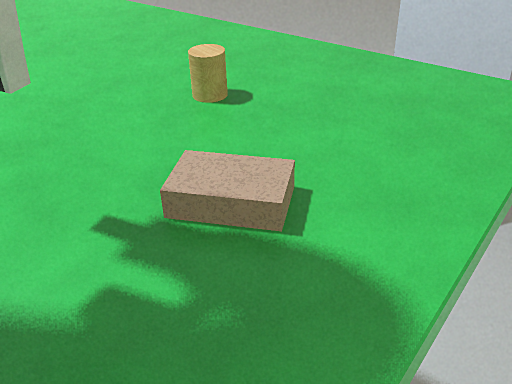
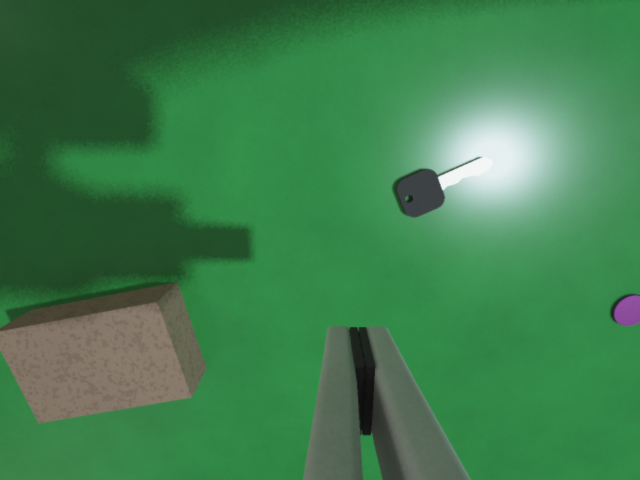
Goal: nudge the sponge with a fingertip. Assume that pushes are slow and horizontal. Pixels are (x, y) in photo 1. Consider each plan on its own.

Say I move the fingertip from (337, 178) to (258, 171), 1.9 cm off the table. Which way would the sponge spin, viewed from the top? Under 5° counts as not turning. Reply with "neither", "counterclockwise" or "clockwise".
counterclockwise

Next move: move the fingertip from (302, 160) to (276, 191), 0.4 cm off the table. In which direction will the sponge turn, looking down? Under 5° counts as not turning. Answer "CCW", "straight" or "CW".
CW

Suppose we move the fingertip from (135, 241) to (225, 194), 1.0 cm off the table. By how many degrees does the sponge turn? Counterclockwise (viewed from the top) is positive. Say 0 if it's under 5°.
-12

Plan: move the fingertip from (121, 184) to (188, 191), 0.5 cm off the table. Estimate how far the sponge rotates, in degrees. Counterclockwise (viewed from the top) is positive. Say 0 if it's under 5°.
0

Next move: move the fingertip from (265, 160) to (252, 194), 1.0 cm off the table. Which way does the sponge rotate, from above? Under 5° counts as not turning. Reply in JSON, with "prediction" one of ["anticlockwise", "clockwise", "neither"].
{"prediction": "clockwise"}

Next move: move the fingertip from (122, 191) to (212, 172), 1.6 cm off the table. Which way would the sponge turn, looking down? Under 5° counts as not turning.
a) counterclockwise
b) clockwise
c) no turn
b

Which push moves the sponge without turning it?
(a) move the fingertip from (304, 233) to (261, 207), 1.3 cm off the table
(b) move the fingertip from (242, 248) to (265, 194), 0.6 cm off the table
(a)

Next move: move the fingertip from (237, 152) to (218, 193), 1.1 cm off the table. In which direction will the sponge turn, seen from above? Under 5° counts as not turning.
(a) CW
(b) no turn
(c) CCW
c

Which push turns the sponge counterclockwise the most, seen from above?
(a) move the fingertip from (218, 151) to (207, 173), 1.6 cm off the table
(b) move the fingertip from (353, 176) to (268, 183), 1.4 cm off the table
(a)
